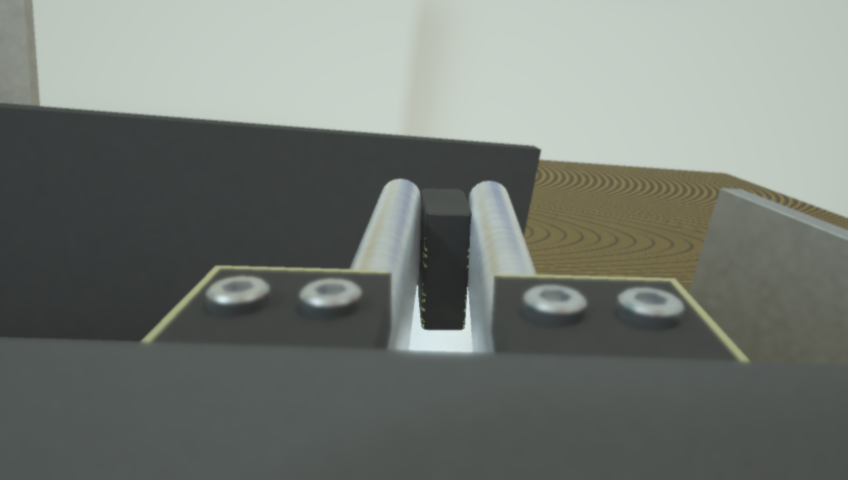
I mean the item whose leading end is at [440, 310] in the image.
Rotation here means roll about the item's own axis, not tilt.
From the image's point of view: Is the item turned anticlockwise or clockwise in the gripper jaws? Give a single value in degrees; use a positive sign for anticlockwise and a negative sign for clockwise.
5.0

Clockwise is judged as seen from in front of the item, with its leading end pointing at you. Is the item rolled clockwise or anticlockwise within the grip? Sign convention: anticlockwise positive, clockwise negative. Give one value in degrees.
-5.0

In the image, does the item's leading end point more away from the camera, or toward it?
Away

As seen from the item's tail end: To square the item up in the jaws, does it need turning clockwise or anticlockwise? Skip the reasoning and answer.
Clockwise
